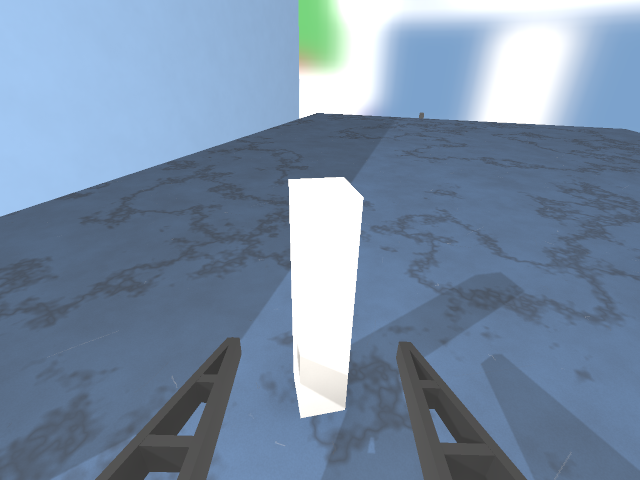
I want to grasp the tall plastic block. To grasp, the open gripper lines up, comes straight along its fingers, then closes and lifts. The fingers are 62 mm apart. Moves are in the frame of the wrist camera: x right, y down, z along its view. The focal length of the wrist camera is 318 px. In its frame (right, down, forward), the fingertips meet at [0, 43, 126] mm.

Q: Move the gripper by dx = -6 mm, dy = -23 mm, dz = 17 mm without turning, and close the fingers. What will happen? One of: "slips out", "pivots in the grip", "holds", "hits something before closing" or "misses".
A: holds

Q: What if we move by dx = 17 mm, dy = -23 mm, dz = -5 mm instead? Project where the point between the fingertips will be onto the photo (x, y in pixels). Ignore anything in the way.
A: [363, 291]

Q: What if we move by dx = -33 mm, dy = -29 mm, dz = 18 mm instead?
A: [246, 270]

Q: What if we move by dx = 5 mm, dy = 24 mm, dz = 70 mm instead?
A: [328, 347]
